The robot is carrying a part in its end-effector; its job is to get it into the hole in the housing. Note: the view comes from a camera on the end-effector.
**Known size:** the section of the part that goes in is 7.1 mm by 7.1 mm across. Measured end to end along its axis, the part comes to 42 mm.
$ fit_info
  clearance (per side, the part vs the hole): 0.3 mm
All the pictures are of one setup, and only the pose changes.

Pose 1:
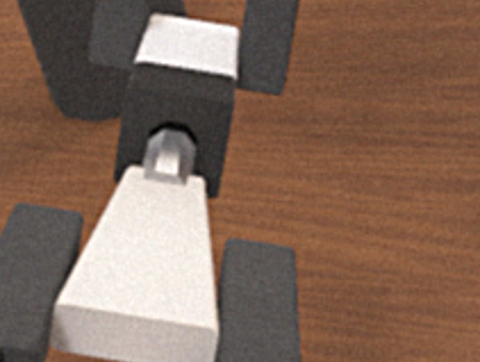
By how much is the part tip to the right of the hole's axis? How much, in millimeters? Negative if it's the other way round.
0
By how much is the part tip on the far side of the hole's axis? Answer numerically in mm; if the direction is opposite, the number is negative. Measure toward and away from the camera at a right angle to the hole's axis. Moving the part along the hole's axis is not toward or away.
0
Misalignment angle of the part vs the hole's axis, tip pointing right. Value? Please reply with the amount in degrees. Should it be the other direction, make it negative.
0
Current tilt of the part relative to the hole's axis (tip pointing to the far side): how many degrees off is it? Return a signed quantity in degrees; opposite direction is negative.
0
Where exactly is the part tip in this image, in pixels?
(171, 151)
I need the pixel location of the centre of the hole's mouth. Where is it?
(172, 144)

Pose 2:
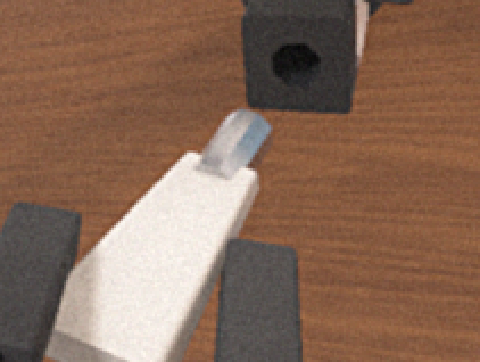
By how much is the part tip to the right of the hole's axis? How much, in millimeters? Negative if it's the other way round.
-3
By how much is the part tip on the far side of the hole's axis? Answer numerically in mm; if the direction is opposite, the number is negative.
5
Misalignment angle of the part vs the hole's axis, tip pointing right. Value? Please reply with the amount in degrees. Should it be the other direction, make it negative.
12
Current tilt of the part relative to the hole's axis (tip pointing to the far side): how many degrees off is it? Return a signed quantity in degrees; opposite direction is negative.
-13
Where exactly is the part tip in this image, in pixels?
(251, 128)
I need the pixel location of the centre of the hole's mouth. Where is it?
(296, 65)

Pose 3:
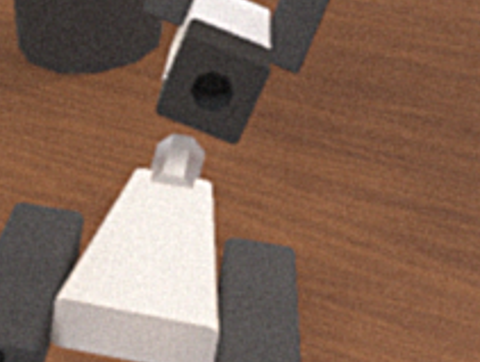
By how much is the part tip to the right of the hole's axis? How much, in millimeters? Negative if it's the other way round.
-4
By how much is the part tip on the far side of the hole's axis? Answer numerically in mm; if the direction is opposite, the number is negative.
-2
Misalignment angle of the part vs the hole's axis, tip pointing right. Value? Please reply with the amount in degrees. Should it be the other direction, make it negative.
2
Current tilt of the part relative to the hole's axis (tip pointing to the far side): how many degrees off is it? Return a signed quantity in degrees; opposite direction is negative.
1
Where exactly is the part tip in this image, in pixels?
(180, 155)
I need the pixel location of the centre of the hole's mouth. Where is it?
(212, 91)

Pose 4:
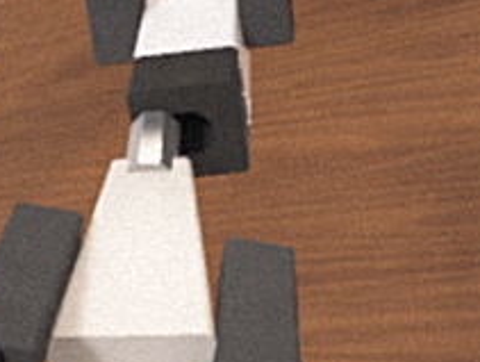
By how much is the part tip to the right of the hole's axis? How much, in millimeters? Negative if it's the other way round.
-5
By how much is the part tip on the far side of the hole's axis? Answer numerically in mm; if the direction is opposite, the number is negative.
0
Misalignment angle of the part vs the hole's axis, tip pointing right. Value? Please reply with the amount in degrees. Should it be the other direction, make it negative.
-2
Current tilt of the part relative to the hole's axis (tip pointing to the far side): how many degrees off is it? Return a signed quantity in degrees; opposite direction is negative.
0
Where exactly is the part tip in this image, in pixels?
(155, 130)
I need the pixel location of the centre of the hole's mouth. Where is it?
(188, 133)

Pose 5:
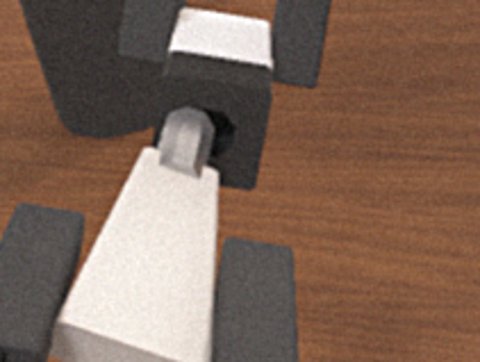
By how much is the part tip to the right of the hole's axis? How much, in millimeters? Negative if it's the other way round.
-3
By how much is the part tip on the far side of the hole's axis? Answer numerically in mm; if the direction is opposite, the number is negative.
-1
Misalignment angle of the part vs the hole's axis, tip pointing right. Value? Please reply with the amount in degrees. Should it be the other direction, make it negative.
3
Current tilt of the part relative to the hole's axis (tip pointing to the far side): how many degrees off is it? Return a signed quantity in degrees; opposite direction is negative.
-13
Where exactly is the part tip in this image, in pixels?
(189, 126)
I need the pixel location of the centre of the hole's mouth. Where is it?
(209, 133)

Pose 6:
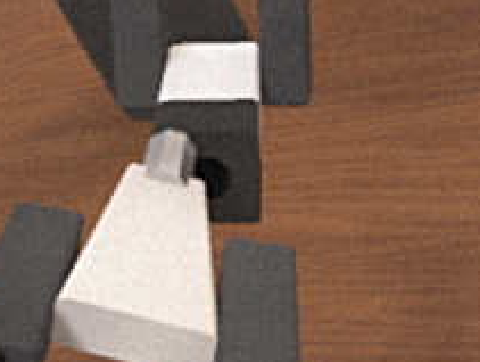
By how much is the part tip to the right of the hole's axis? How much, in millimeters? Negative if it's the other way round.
-6
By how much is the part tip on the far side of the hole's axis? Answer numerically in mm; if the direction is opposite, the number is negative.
-6
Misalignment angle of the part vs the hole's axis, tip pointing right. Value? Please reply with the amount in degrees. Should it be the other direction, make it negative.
1
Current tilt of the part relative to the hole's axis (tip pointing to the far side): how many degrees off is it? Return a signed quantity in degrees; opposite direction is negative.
3
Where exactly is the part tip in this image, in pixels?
(171, 151)
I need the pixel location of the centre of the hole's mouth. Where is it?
(206, 178)

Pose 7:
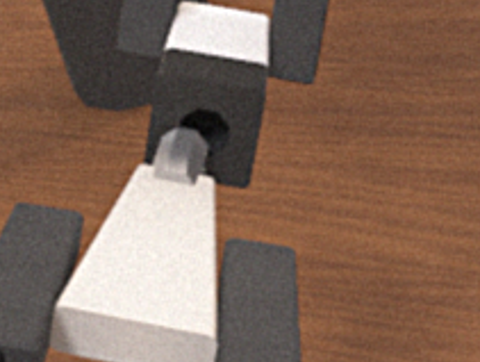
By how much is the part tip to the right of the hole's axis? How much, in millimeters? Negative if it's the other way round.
-2
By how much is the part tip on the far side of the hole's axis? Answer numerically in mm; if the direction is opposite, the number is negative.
3
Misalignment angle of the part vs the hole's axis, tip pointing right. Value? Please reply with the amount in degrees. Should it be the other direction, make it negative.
2
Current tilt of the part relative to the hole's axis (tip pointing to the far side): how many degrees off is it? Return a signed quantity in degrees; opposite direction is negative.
-1
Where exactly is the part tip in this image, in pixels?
(183, 148)
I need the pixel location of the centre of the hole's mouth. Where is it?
(203, 132)

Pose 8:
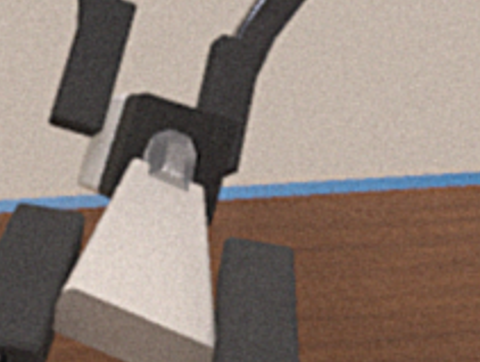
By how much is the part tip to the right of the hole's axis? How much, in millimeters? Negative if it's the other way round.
-1
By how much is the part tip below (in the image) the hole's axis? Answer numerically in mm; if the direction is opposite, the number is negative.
-1
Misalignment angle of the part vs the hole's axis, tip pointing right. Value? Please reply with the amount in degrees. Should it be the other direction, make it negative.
18
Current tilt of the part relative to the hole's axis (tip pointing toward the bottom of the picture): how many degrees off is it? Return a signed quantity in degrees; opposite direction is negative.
-27
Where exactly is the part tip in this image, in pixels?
(171, 151)
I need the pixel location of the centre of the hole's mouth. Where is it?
(175, 159)
